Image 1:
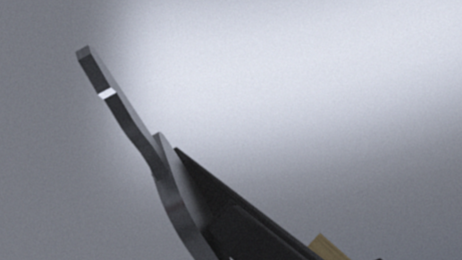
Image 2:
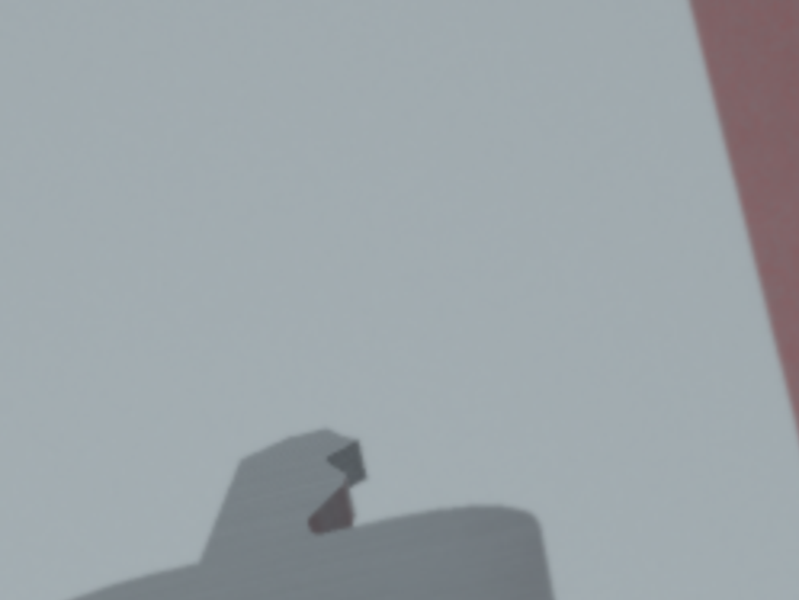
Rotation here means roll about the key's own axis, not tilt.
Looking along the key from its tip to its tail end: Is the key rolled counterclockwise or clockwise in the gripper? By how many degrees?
16° clockwise
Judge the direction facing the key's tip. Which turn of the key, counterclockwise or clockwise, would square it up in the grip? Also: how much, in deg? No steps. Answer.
16° counterclockwise
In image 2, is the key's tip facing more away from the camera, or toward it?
Away
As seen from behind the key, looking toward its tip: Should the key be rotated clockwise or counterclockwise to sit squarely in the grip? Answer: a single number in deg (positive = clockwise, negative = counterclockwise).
16
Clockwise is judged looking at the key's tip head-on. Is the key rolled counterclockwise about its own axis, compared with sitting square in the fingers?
No
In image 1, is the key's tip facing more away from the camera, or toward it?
Toward
